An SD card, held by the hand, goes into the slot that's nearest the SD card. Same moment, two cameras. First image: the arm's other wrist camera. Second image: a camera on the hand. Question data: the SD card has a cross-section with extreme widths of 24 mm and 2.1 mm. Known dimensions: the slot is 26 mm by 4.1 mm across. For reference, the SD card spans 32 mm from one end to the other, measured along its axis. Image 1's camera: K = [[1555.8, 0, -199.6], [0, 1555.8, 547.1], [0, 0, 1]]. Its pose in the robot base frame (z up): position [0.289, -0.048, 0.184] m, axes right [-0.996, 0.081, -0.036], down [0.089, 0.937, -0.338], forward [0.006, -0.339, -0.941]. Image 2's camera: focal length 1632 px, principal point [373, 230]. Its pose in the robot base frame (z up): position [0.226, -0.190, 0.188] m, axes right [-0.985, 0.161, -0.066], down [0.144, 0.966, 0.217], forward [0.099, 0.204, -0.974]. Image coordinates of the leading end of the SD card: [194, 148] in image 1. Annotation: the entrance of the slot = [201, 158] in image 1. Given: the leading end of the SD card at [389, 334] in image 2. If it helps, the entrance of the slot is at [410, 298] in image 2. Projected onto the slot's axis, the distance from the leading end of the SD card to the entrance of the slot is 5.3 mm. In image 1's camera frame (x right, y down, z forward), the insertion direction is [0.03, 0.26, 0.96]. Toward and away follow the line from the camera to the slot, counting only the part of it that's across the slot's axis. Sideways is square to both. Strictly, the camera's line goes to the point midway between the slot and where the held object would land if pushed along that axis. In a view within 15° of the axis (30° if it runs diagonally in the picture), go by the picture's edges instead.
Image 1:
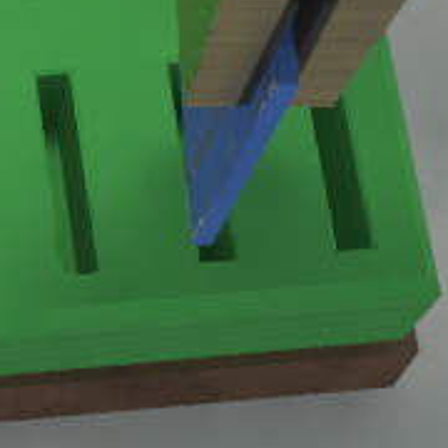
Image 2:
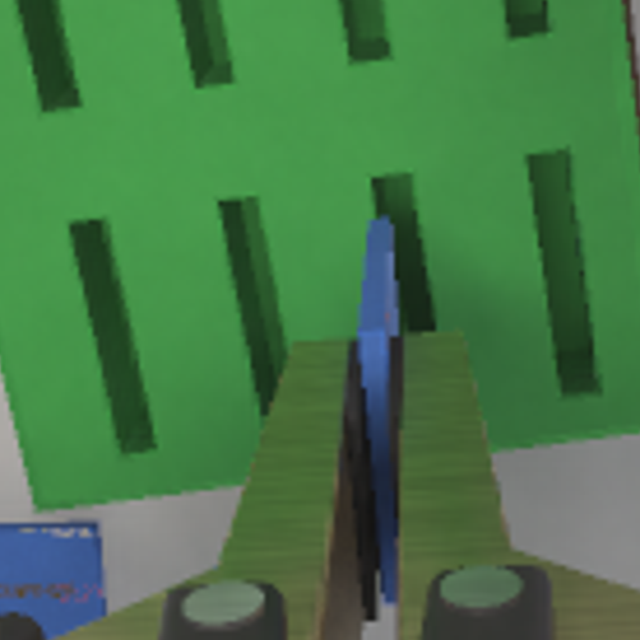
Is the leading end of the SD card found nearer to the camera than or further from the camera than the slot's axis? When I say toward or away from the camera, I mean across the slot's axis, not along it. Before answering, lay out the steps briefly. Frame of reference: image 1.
Image 1: leading end at [194, 148], slot at [201, 158]
Image 2: leading end at [389, 334], slot at [410, 298]
Let g be the gap along the axis, d the offset away from image 1's camera, and s the offset to the right in image 1
s ≈ -1.2 mm
In image 1 it looks 0.7 mm out along the axis: 0.52 g + 0.85 d + 0.01 s = 0.7
In image 2 it looks 3.7 mm out along the axis: 0.33 g - 0.91 d + 0.24 s = 3.7
Solving: g = 5.4 mm, d = -2.4 mm
Final answer: nearer
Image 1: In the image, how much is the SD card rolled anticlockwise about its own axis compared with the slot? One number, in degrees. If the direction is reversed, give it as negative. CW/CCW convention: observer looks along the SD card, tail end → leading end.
-5
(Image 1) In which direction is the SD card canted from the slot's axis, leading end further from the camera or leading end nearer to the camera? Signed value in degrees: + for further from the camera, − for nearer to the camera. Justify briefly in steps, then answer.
Leading end at [194, 148]
10 mm back along its center line: [216, 100]
If it were straight, that would be at [214, 101]
The difference has a component of 1.6 px further from the camera
At about 8.33 px/mm, that's 1.6 / 8.33 = 0.2 mm
Its tail end leans asin(0.2 / 10) = 1° that way, so its leading end points nearer to the camera
Final answer: -1
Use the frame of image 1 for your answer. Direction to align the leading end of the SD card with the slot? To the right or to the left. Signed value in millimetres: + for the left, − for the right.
-1.2
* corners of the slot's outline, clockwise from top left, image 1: [167, 62], [201, 59], [236, 258], [201, 261]
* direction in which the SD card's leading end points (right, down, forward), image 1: [0.00, 0.27, 0.96]
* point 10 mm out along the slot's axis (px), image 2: [407, 333]
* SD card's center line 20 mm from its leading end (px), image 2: [385, 413]
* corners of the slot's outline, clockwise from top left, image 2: [370, 179], [409, 173], [449, 412], [411, 417]
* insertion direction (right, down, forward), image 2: [0.05, -0.29, 0.95]
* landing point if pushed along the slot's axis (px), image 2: [391, 315]
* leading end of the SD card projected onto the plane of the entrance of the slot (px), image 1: [184, 171]
